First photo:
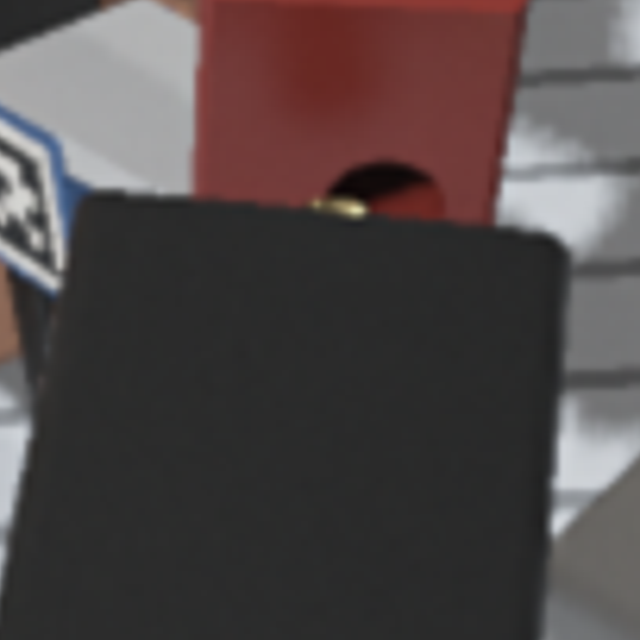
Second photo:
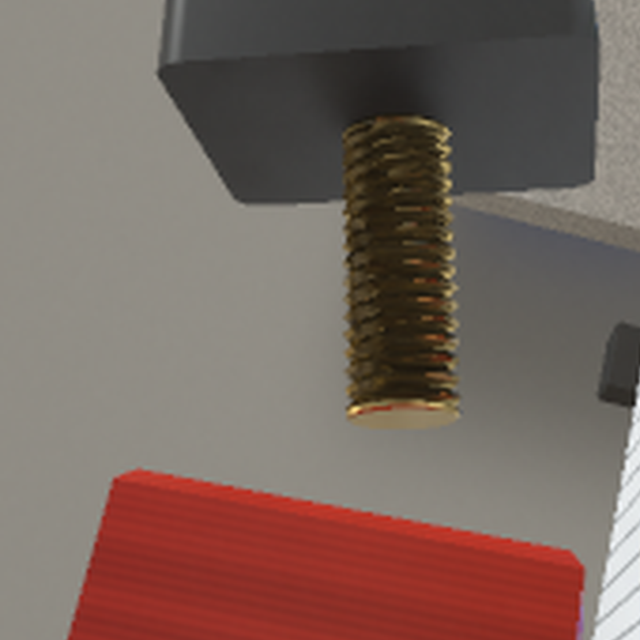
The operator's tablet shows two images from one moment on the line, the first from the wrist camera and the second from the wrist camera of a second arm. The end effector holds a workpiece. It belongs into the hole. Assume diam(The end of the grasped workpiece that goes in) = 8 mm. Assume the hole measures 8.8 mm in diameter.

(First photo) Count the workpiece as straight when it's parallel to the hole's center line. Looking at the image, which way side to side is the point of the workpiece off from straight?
Right

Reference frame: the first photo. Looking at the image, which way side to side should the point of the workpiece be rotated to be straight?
Left

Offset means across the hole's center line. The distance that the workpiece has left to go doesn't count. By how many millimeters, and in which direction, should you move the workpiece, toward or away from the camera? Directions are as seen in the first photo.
3.8 mm away from the camera

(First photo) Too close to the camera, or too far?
Too close.

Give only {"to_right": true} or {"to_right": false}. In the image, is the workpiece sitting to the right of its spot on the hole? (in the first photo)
{"to_right": false}

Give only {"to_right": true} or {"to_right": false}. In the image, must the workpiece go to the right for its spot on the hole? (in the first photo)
{"to_right": true}

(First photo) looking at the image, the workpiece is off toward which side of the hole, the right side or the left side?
the left side

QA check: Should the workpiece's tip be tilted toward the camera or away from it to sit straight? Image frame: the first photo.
The tip should be tilted 13° toward the camera.

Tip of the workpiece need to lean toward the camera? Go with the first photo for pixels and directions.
Yes

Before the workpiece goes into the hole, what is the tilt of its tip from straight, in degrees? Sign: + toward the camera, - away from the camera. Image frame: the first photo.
-13°
